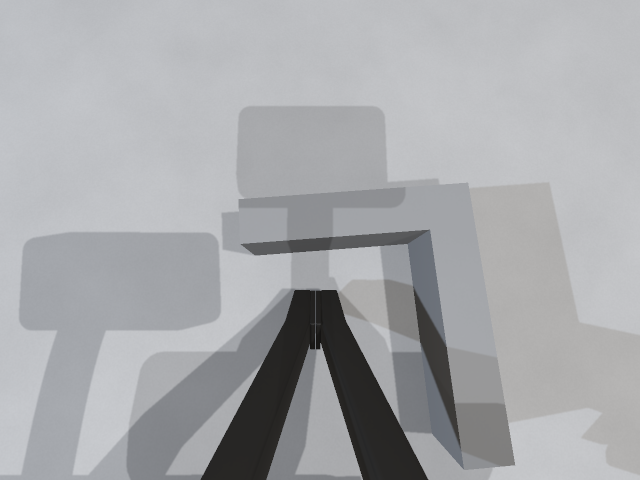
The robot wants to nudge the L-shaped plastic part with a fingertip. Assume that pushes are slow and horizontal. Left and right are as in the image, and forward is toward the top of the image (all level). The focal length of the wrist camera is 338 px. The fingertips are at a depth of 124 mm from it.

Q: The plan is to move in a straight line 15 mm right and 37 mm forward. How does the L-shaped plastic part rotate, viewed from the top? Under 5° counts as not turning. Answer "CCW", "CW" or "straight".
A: CW
